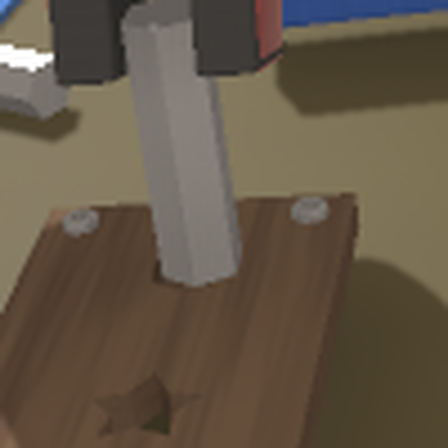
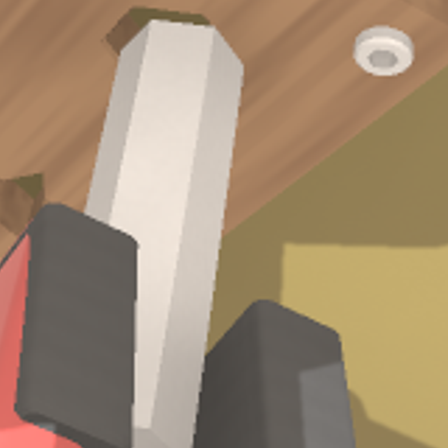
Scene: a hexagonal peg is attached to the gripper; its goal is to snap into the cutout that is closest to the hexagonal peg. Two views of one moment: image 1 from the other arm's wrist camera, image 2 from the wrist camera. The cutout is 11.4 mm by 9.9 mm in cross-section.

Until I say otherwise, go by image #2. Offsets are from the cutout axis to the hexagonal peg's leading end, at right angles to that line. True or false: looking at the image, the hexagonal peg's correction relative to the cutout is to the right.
False
